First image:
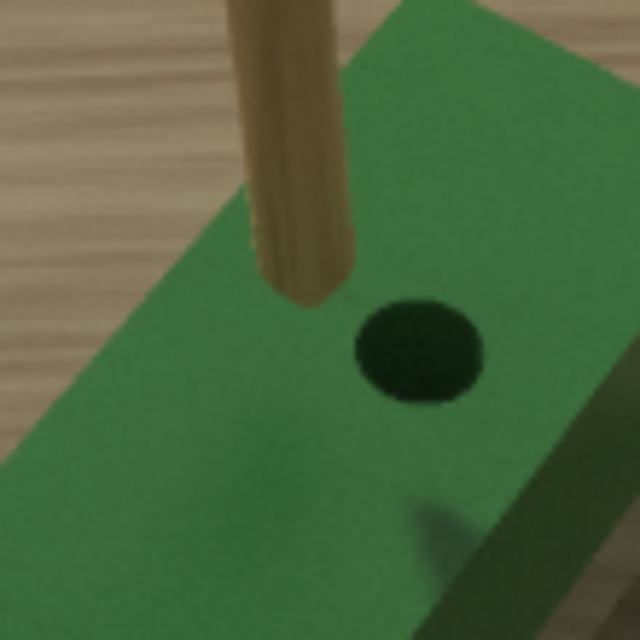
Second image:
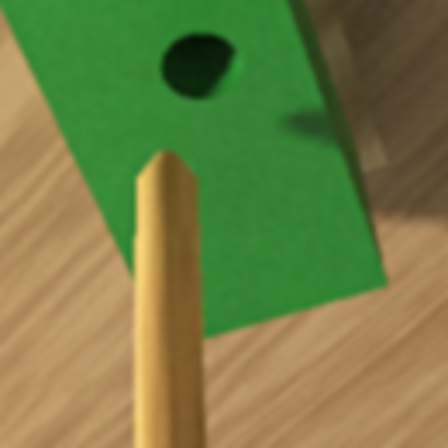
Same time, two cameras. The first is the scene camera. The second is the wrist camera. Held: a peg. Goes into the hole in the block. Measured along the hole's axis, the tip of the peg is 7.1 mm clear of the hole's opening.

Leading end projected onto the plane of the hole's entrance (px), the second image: (164, 119)
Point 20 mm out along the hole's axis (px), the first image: (447, 144)
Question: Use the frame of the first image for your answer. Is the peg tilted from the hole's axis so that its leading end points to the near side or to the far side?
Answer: Far side
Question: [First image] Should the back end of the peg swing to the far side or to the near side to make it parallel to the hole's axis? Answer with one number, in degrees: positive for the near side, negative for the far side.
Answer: -4.0
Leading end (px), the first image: (309, 289)
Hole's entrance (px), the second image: (200, 66)
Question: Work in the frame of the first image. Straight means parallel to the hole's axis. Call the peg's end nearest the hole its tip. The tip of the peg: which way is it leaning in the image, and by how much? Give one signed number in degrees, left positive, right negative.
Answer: -6.2°
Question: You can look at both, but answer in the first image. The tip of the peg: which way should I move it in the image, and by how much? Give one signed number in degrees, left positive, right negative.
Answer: 6.2°
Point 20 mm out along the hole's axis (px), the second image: (212, 186)
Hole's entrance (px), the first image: (420, 351)
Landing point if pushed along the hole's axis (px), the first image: (302, 360)
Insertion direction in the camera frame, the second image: [-0.03, -0.60, 0.80]
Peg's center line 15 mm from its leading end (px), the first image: (293, 142)
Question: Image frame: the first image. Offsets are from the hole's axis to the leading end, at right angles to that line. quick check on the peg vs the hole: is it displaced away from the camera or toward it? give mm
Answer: toward the camera, 1.6 mm
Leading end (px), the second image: (167, 160)
